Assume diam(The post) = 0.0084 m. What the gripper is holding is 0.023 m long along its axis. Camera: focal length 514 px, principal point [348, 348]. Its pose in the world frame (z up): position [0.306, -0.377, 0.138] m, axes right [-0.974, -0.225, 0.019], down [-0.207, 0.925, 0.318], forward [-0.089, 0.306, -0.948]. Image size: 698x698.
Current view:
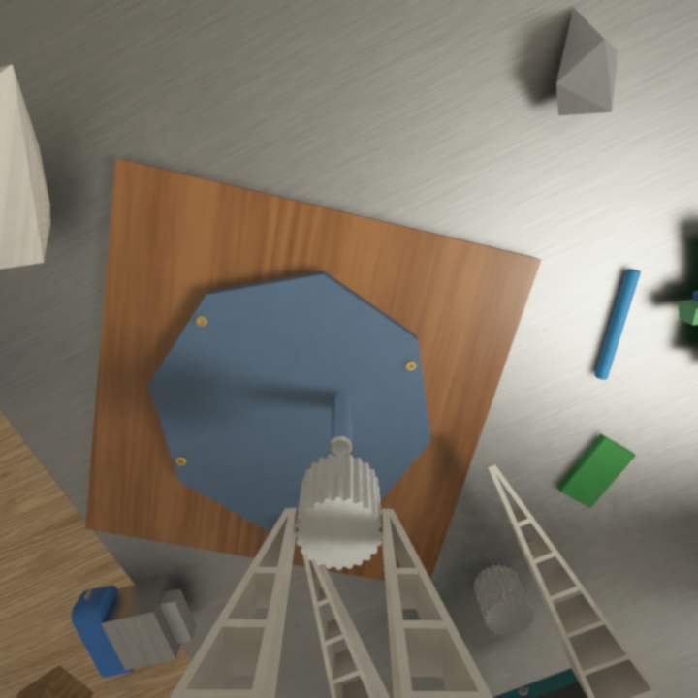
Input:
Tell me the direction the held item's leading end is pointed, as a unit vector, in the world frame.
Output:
[-0.02, -0.03, -1.00]
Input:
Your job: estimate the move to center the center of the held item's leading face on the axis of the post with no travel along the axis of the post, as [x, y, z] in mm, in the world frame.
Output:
[0.3, -2.2, 0.0]
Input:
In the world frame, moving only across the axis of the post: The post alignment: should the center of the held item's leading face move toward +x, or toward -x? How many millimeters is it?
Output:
0 mm
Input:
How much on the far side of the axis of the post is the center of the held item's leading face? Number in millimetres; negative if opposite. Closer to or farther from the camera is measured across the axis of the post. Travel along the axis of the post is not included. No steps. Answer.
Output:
2
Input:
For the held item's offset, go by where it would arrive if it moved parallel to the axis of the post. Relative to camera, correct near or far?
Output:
Near
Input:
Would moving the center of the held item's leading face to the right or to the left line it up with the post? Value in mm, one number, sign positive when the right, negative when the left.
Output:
0
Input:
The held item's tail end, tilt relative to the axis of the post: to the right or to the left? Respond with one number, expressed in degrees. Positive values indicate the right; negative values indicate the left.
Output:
-1
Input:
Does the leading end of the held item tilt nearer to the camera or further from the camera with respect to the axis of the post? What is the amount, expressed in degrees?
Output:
1° nearer
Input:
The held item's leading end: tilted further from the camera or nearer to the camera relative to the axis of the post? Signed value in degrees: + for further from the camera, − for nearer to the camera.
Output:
-1
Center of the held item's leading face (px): [340, 486]
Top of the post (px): [340, 448]
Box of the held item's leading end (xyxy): [305, 456, 375, 515]
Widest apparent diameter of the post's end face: 18 px
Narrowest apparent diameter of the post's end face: 16 px
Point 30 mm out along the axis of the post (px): [341, 496]
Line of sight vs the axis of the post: 29°
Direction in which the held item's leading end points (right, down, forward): [0.00, -0.34, 0.94]
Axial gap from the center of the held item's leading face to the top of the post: 21 mm
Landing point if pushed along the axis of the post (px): [340, 453]
